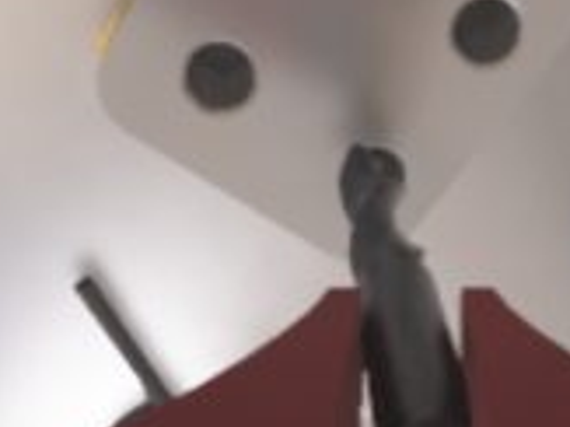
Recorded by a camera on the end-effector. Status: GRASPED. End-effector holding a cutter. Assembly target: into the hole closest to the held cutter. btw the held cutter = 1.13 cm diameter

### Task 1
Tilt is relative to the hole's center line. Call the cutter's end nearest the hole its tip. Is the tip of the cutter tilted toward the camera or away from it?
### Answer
away
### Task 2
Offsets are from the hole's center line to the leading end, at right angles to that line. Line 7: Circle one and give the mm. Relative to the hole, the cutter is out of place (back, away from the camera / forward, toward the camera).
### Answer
Forward, toward the camera, 3.5 mm
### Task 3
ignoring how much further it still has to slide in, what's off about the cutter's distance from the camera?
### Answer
it's too close
